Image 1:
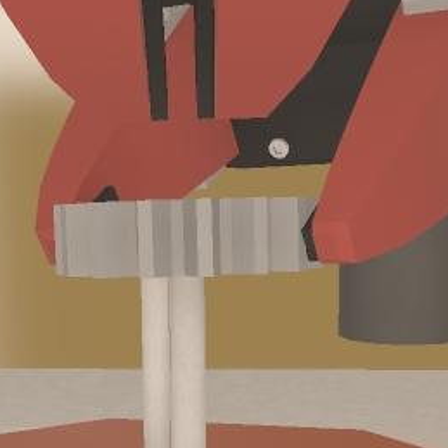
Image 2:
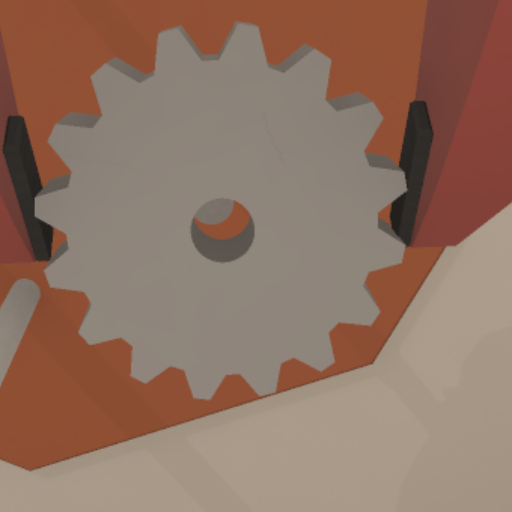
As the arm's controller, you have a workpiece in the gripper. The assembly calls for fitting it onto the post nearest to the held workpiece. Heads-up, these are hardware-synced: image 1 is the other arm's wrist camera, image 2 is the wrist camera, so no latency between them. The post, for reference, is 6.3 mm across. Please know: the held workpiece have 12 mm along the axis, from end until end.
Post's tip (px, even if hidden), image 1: (186, 274)
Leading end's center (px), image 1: (190, 269)
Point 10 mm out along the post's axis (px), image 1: (186, 218)
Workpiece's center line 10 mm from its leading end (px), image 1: (189, 212)
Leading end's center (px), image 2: (221, 210)
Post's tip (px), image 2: (211, 202)
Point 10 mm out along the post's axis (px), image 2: (213, 219)
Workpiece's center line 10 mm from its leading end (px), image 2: (222, 227)
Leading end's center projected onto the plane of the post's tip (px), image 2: (221, 208)
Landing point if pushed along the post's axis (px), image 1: (190, 275)
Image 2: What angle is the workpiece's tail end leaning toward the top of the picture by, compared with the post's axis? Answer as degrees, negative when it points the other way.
0.9
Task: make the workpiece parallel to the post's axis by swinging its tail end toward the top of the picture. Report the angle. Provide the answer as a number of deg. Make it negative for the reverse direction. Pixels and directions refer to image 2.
-0.9
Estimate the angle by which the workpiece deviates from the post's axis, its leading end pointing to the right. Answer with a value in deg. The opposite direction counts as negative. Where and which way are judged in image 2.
1.9
